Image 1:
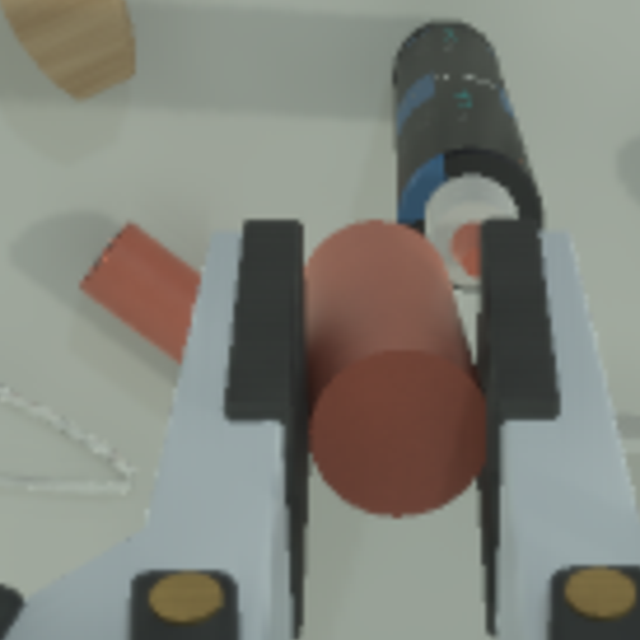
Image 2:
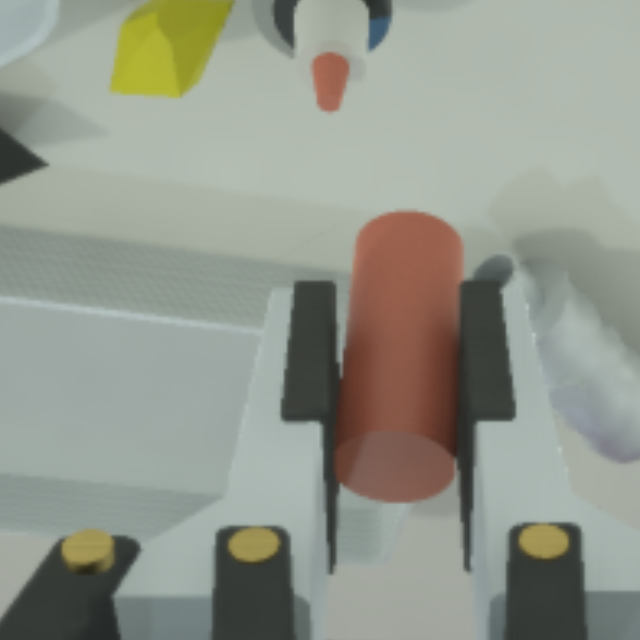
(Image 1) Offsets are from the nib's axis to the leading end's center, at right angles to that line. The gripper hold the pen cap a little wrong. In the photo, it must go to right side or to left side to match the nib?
Right side
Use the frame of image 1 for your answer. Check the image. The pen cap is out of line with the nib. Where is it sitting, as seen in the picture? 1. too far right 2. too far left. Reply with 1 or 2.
2
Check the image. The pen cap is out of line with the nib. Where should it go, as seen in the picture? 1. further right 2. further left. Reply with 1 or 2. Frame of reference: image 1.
1
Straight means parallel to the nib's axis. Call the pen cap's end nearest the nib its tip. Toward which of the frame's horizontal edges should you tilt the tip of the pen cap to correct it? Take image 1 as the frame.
Toward the bottom edge
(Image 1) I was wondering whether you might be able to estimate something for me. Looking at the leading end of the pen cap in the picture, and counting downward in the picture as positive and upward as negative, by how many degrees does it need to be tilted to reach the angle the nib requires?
+3°
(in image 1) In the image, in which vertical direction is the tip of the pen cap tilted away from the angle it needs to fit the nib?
Up
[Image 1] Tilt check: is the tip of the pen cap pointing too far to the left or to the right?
left
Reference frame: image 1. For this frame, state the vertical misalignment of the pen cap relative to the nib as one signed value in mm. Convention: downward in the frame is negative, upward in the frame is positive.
+4 mm
